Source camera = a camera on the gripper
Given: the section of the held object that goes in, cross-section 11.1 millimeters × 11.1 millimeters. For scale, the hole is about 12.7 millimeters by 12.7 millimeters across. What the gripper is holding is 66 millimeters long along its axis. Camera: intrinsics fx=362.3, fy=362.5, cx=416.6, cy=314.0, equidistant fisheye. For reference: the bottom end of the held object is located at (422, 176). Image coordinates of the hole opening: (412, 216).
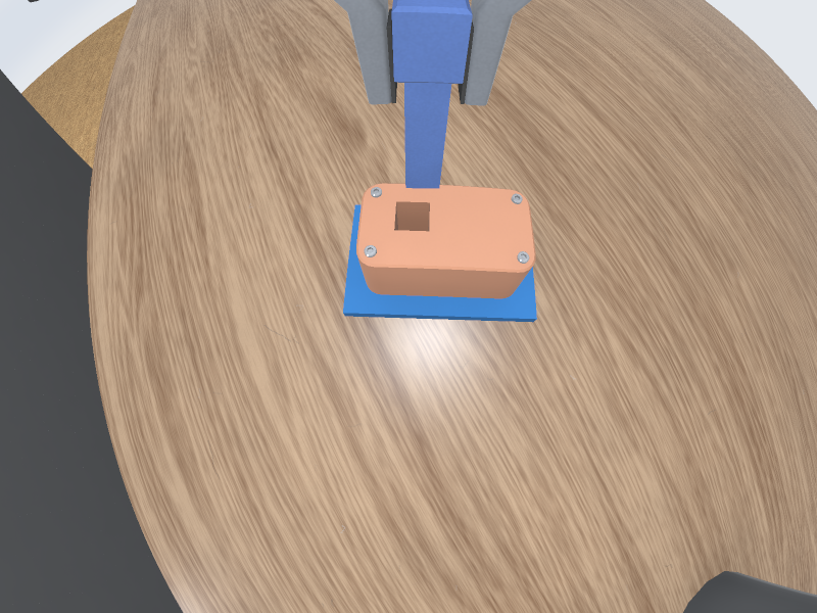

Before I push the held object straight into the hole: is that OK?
No. Shift the held object 3.3 mm to the left and 6.1 mm nearer to the camera. Then guide it straight in.
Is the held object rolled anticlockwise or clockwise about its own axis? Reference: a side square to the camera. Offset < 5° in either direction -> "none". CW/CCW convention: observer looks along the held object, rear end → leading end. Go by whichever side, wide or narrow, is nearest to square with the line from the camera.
none
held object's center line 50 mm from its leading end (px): (428, 52)
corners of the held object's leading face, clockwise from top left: (408, 165), (436, 166), (437, 188), (407, 187)
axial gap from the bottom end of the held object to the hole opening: 16.0 mm
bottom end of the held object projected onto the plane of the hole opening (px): (421, 202)
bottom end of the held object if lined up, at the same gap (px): (412, 190)
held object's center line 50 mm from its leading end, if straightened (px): (426, 51)
